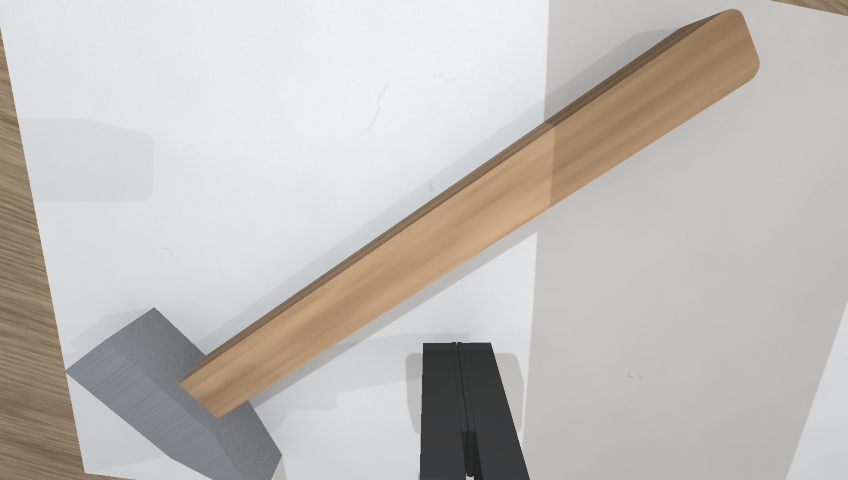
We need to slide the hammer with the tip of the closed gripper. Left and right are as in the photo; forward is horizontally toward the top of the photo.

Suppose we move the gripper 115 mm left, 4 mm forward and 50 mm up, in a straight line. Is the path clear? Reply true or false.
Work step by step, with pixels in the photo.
Path of the gripper's tip: (456, 360) to (29, 468)
Height above the table: 8 mm to 58 mm
Nothing is in the way.
Answer: true
